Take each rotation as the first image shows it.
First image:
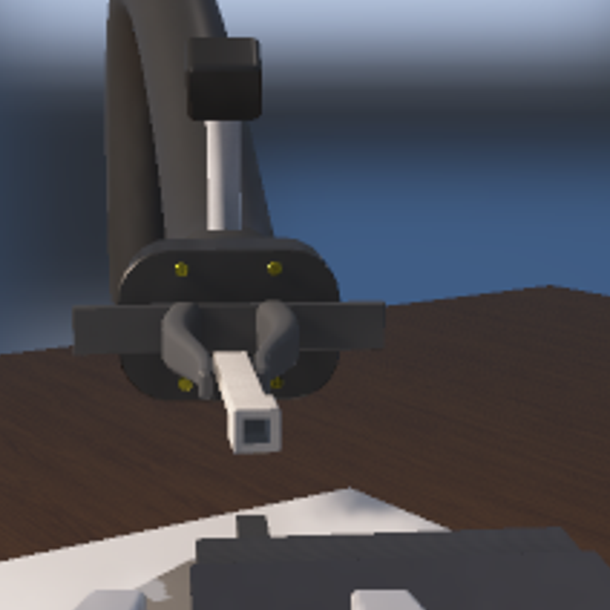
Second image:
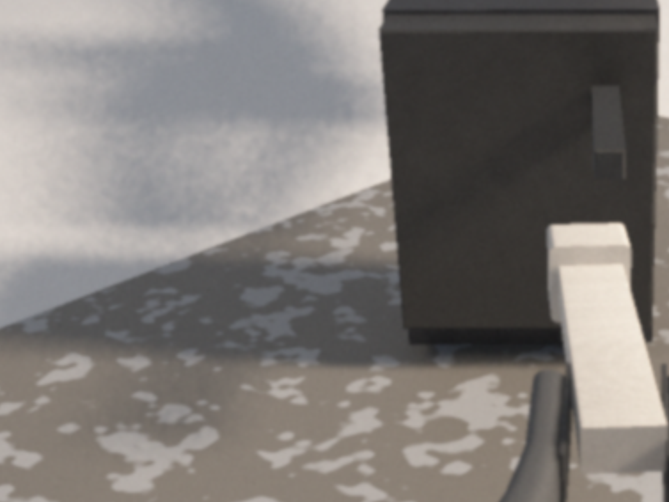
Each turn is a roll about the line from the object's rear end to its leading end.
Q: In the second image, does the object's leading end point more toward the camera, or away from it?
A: Away
